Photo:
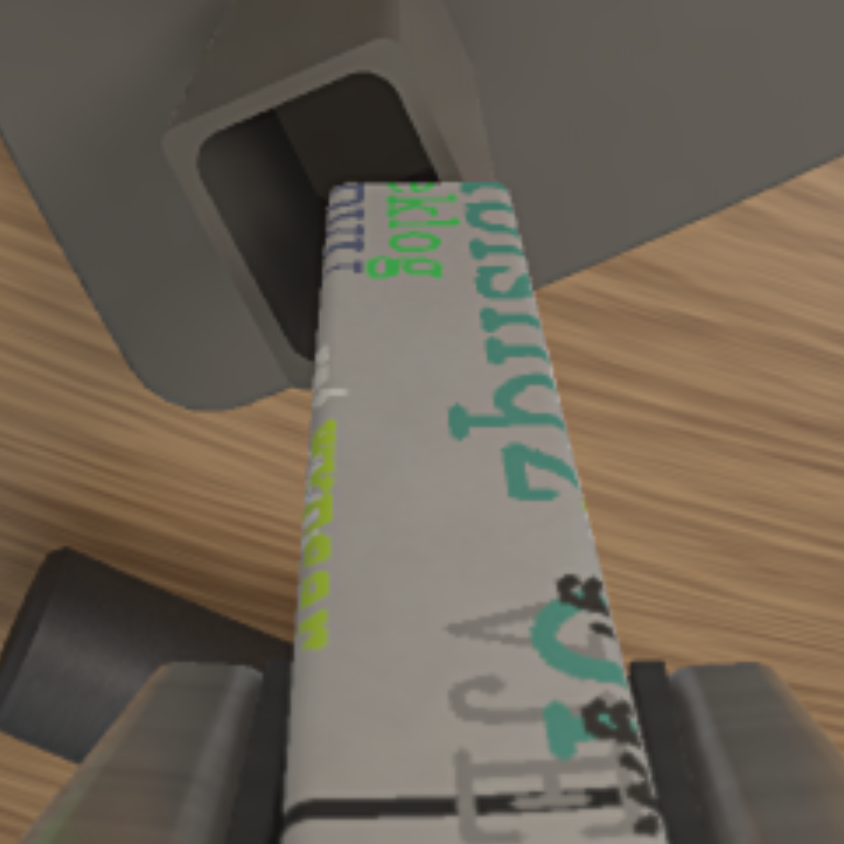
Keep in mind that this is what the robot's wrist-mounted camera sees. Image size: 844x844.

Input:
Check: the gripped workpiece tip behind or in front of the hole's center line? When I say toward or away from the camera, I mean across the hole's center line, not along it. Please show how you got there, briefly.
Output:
Tip at (420, 287), hole at (341, 223)
Gap along the axis ≈ 1.9 mm
Pushed straight in, it lands at (419, 274)
Its miss has a component of 49.0 px away from the viewer
Scale that way ≈ 13.48 px/mm
Offset = 49.0 / 13.48 = 3.6 mm
Answer: behind
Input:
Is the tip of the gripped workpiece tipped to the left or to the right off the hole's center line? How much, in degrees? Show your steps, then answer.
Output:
Tip at (420, 287)
30 mm back along its center line: (439, 559)
If it were straight, that would be at (431, 553)
The difference has a component of 8.4 px to the right
At about 21.18 px/mm, that's 8.4 / 21.18 = 0.4 mm
Its back end leans asin(0.4 / 30) = 1° that way, so its tip points to the left
Answer: left, 1 degree
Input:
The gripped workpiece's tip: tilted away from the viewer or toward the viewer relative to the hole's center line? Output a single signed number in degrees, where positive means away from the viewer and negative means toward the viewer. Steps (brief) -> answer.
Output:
If it were straight, the gripped workpiece would be seen about 25° from end-on
It's seen about 26° from end-on
Its back end leans 26 - 25 = 1° away from the viewer, so its tip points toward the viewer
Answer: -1
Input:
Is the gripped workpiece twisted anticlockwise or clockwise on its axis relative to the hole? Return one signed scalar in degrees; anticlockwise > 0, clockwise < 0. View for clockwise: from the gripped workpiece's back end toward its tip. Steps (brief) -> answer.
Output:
Across its tip, its midline runs from (347, 288) to (493, 285)
Matched to the hole, that would run from (353, 314) to (487, 259)
So it's rolled about 24° clockwise
Answer: -24
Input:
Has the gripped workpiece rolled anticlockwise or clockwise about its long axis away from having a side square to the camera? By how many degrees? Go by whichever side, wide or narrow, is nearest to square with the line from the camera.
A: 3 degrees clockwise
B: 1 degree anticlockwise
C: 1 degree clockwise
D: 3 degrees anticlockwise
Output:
A
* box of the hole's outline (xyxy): [183, 59, 495, 372]
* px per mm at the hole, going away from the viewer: 13.7
